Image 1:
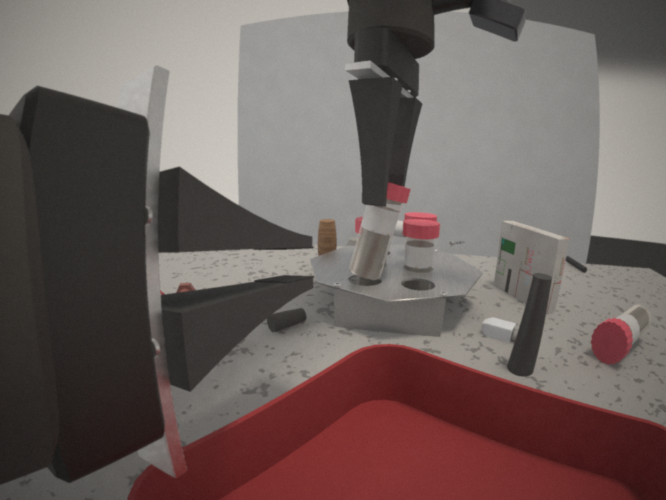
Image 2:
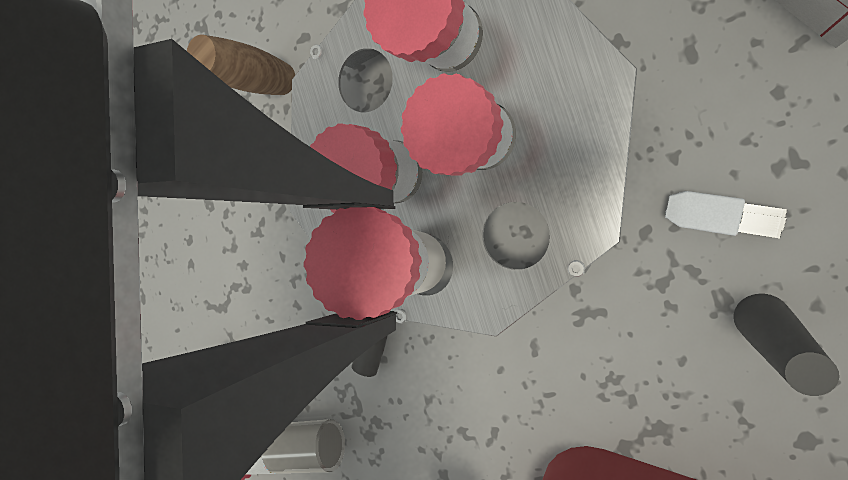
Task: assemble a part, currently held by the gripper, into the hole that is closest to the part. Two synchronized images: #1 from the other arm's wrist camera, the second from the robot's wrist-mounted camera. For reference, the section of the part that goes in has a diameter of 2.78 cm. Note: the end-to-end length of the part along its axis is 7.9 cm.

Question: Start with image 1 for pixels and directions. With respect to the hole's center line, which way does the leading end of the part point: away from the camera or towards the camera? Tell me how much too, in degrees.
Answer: Towards, 2 deg
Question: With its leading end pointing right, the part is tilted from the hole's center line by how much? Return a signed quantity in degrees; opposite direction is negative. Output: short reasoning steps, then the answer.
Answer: Leading end at (364, 274)
50 mm back along its center line: (380, 217)
If it were straight, that would be at (366, 215)
The difference has a component of 14.5 px right
At about 1.22 px/mm, that's 14.5 / 1.22 = 11.9 mm
Its tail end leans asin(11.9 / 50) = 14° that way, so its leading end points left
Final answer: -14
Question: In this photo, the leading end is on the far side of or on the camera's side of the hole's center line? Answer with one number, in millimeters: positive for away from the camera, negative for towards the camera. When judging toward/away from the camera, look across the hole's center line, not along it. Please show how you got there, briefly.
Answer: Image 1: leading end at (364, 274), hole at (365, 279)
Image 2: leading end at (415, 262), hole at (423, 264)
Let g be the gap along the axis, d the offset away from image 1's camera, and s the offset to the right in image 1
s ≈ -1.0 mm
In image 1 it looks 4.7 mm out along the axis: 0.94 g + 0.34 d = 4.7
In image 2 it looks -2.2 mm across the axis (down is positive): -0.99 d - 0.1 s = -2.2
Solving: g = 4.2 mm, d = 2.3 mm
Final answer: 2.3
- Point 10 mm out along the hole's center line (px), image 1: (365, 268)
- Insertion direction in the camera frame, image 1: [-0.01, 0.97, 0.26]
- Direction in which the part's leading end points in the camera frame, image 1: [-0.25, 0.94, 0.24]
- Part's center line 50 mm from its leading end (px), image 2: (384, 262)
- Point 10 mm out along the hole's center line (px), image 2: (414, 267)
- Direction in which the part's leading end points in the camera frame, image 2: [0.21, 0.04, 0.98]
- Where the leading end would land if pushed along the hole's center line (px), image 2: (419, 260)
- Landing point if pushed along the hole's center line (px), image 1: (364, 278)
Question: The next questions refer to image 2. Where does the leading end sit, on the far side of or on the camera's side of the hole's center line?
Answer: Far side
